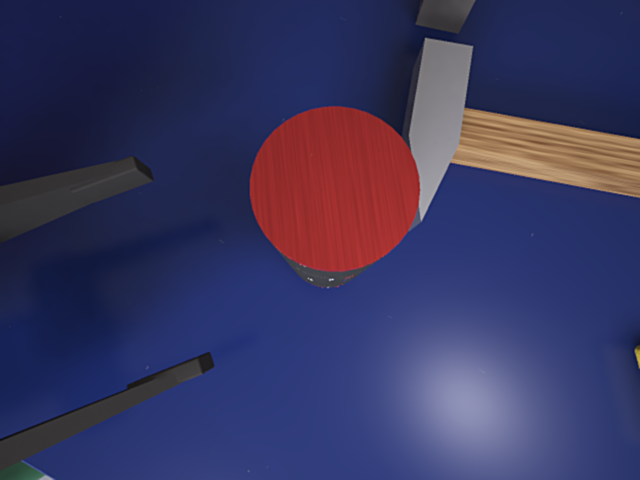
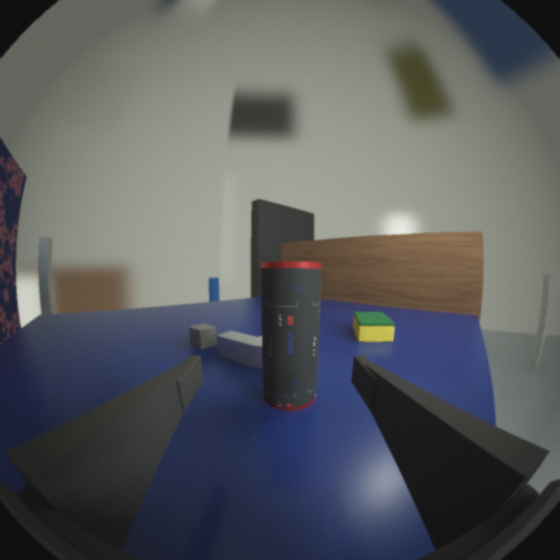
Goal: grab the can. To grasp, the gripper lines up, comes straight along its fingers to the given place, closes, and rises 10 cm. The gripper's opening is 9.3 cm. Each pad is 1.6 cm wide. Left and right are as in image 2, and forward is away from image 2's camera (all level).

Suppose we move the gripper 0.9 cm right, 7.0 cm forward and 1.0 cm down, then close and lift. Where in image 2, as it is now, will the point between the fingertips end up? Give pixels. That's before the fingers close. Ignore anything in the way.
[287, 347]

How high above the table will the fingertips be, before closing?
5.7 cm

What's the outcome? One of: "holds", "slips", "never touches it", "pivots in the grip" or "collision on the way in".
holds
